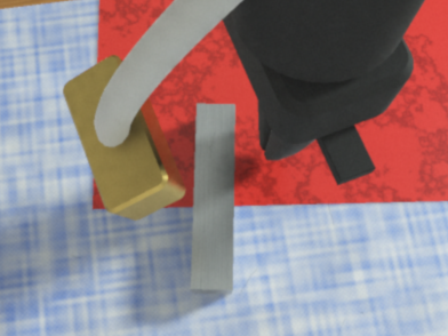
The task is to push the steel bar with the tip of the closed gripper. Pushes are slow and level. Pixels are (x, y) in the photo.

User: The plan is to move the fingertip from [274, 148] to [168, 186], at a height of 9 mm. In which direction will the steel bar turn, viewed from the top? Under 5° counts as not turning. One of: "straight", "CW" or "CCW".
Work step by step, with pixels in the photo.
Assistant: In the photo, it goes mostly left.
The center of mass is at [214, 197].
The push's line passes above the center of mass.
Pushing left, above the center of mass, turns it counterclockwise.
Answer: CCW
